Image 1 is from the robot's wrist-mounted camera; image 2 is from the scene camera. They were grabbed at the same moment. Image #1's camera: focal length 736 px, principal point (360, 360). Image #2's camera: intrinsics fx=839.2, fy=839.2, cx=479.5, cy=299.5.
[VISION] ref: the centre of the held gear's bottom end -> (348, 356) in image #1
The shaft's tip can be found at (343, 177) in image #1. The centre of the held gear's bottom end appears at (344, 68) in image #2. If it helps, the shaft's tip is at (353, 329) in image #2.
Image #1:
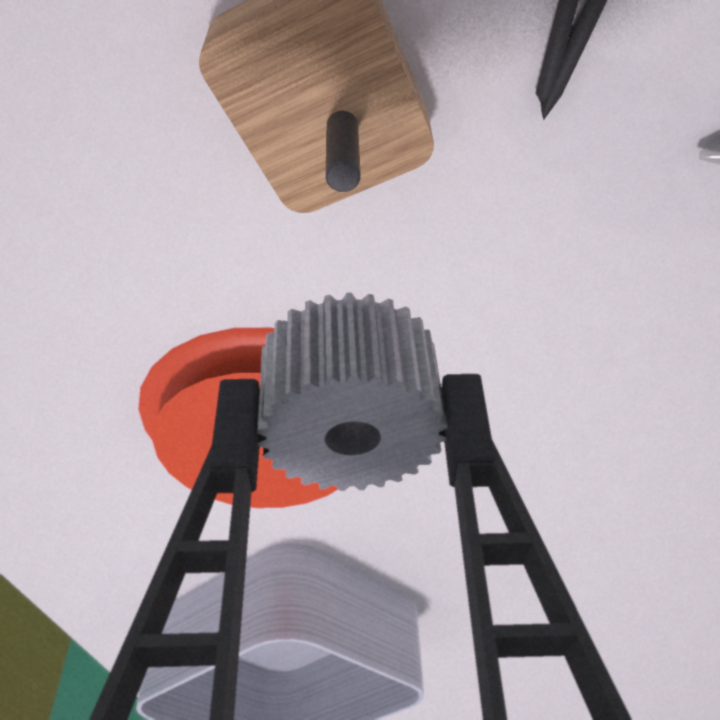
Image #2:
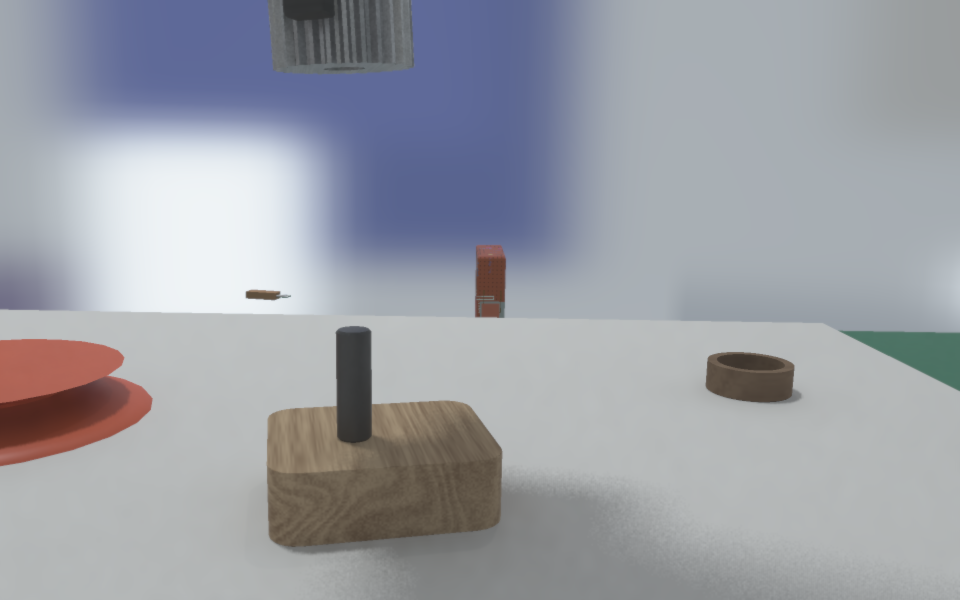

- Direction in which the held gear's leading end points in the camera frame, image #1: [-0.05, -0.73, 0.68]
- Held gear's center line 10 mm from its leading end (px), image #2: (341, 26)
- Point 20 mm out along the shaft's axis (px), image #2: (353, 252)
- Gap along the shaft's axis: 65.3 mm
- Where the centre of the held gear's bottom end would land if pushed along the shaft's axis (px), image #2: (346, 329)
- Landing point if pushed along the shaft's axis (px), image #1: (345, 183)

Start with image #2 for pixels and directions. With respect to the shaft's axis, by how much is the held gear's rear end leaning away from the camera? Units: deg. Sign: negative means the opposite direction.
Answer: 0

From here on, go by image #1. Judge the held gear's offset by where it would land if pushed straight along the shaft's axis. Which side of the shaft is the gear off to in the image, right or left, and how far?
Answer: Right, 0.6 mm

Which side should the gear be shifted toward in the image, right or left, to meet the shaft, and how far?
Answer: Left, 0.6 mm
